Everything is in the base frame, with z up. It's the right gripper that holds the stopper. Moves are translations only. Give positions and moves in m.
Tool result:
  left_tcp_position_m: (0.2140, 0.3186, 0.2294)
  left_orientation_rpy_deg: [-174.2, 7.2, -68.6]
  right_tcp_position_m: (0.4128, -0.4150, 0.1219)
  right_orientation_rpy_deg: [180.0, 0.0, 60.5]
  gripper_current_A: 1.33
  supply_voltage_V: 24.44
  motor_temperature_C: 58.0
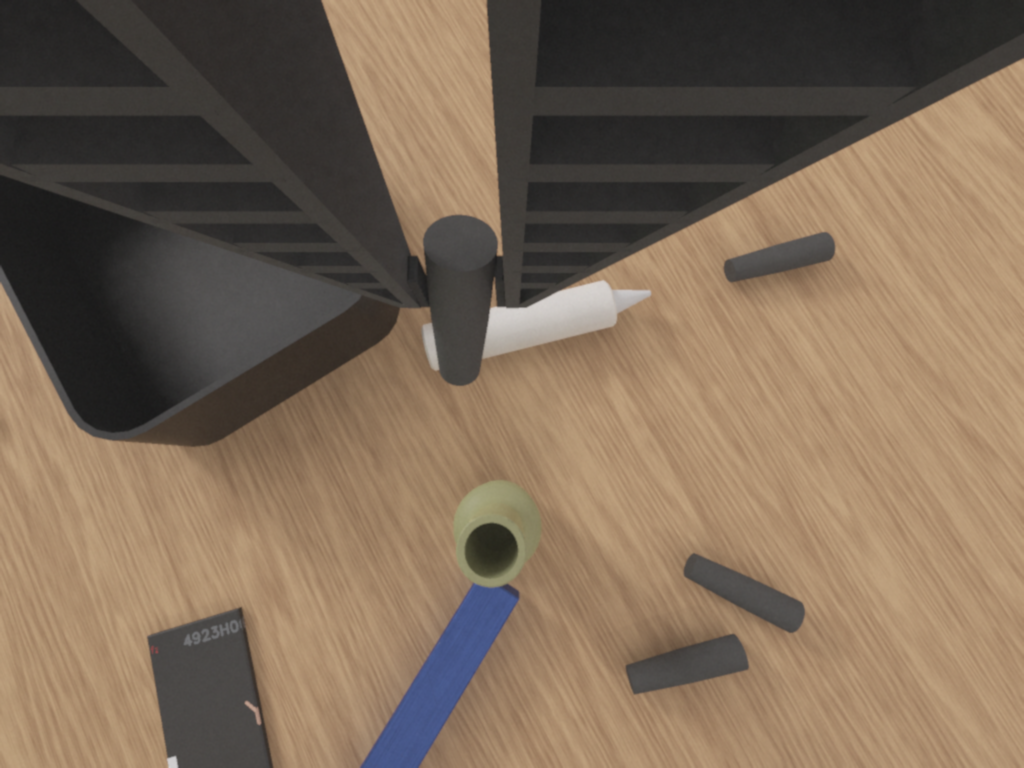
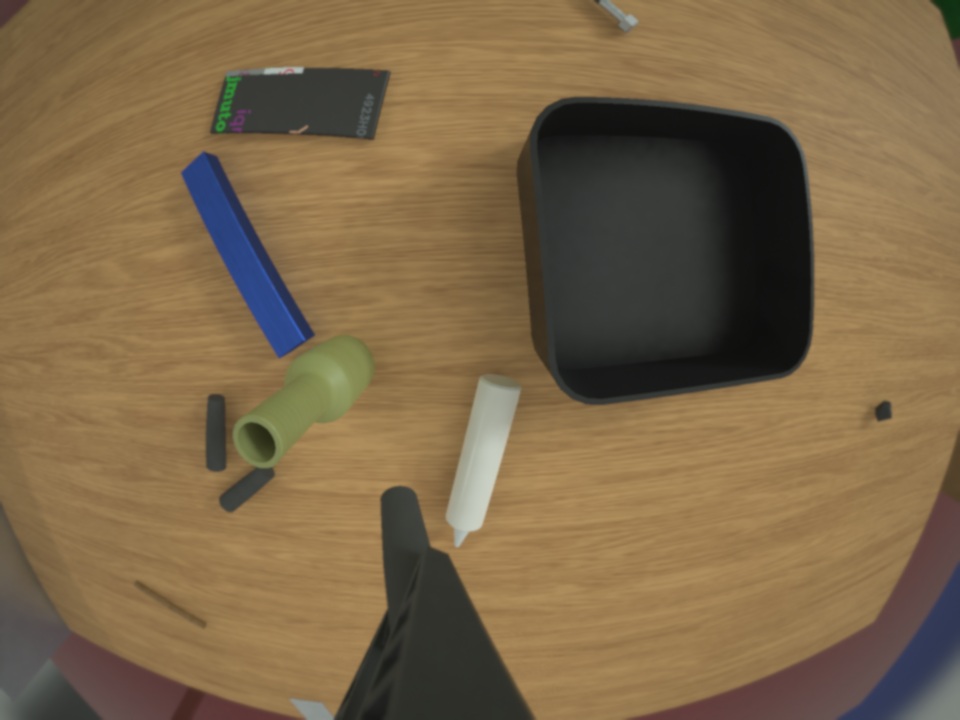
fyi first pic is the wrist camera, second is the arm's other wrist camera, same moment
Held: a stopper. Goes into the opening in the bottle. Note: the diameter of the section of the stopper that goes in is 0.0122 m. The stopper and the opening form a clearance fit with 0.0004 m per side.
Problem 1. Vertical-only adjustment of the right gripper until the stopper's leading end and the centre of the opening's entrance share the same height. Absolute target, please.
(0.4128, -0.4150, 0.1182)
